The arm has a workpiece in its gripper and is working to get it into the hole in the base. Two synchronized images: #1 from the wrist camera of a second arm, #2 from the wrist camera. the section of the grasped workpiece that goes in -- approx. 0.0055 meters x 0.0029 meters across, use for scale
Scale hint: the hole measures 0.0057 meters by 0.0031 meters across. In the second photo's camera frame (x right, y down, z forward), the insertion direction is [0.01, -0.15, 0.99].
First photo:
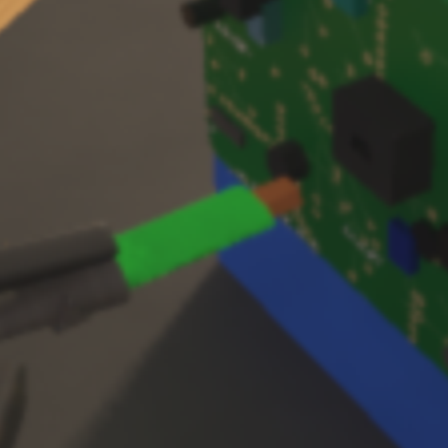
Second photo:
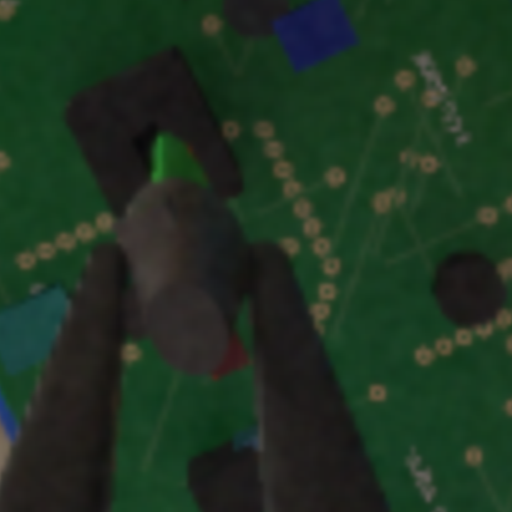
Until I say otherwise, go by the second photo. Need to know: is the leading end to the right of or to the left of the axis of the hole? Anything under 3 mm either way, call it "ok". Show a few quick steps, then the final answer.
Leading end at (187, 170), hole at (153, 151)
Gap along the axis ≈ 11.8 mm
Pushed straight in, it lands at (189, 146)
Its miss has a component of 36.0 px to the right
Scale that way ≈ 9.8 px/mm
Offset = 36.0 / 9.8 = 3.7 mm
So: right

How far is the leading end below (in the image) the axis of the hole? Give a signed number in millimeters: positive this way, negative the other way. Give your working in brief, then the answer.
Leading end at (187, 170), hole at (153, 151)
Gap along the axis ≈ 11.8 mm
Pushed straight in, it lands at (189, 146)
Its miss has a component of 5.2 px toward the top of the picture
Scale that way ≈ 9.61 px/mm
Offset = 5.2 / 9.61 = 0.5 mm
So: -0.5

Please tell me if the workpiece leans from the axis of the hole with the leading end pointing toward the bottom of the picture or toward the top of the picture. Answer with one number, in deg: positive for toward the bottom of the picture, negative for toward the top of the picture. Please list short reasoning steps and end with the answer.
Leading end at (187, 170)
50 mm back along its center line: (187, 317)
If it were straight, that would be at (177, 322)
The difference has a component of 4.8 px toward the top of the picture
At about 13.93 px/mm, that's 4.8 / 13.93 = 0.3 mm
Its tail end leans asin(0.3 / 50) = 0° that way
So: 0

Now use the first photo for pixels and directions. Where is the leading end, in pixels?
(292, 189)

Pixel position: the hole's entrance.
(361, 147)

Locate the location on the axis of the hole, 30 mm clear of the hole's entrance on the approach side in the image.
(191, 217)

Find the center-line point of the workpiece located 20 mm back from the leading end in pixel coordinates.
(177, 238)

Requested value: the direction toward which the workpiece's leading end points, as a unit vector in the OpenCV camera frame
[0.85, -0.36, 0.40]

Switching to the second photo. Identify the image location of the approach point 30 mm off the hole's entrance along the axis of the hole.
(142, 221)

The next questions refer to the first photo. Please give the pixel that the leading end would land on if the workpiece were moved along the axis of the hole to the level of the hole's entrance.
(356, 162)

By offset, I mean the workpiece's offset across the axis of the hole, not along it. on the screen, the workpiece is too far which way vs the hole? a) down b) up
a

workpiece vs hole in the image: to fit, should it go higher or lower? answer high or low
high

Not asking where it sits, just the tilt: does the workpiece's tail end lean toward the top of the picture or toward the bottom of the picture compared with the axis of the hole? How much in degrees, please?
1° down
